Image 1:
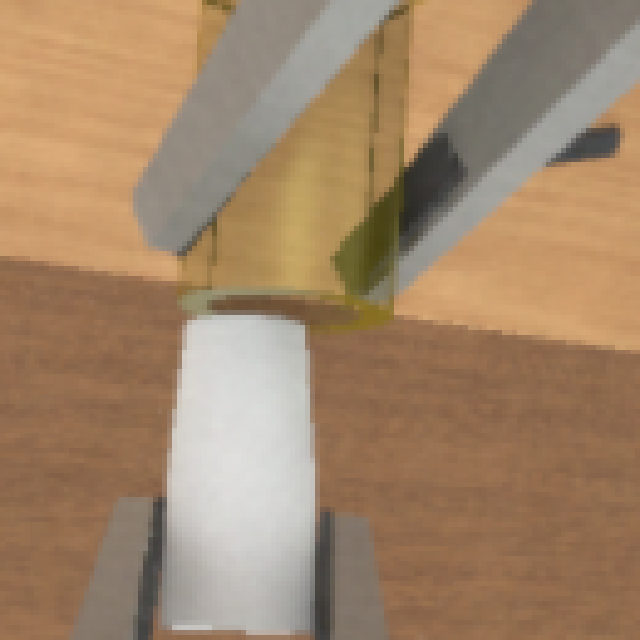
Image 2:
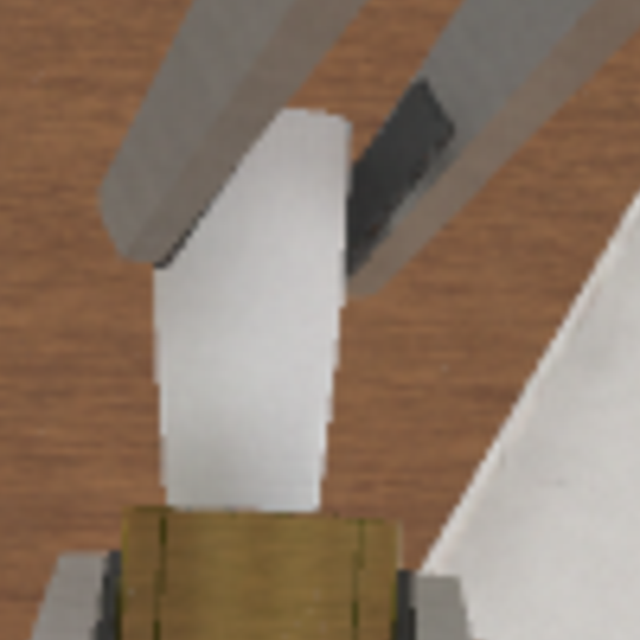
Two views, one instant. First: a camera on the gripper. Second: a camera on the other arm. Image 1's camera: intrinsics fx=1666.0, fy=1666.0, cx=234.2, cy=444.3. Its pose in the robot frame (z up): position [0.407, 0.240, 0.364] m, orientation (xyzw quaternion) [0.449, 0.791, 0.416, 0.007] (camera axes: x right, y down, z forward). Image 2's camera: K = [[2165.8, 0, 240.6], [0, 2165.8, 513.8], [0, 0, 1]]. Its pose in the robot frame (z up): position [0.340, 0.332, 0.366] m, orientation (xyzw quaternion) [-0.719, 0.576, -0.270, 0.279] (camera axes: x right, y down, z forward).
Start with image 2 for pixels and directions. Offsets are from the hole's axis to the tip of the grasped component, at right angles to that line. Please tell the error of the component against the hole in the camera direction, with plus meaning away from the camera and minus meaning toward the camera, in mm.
+8.1 mm
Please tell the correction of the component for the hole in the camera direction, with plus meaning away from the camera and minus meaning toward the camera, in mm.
-8.1 mm
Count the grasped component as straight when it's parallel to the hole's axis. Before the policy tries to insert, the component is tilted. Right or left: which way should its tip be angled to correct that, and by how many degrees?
Left, 2 degrees
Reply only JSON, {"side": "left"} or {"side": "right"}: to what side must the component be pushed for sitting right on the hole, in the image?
{"side": "right"}
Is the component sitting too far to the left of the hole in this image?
Yes
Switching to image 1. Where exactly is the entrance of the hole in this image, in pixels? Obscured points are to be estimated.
(285, 311)
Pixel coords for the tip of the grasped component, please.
(245, 327)
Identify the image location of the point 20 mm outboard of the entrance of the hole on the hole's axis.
(270, 517)
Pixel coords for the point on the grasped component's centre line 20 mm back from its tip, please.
(240, 524)
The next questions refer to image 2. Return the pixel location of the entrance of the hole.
(262, 513)
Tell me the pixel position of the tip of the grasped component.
(241, 508)
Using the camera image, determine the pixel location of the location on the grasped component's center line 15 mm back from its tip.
(247, 319)
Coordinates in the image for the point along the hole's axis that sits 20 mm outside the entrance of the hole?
(278, 249)
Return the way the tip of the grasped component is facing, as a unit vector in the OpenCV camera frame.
[-0.03, 1.00, 0.02]
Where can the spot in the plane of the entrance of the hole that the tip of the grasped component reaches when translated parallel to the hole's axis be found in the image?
(241, 513)
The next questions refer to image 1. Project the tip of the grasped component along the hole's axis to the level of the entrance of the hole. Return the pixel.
(245, 323)
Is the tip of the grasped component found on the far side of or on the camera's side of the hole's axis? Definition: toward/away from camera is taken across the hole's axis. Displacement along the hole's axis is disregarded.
far side
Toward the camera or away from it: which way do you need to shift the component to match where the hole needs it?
Toward
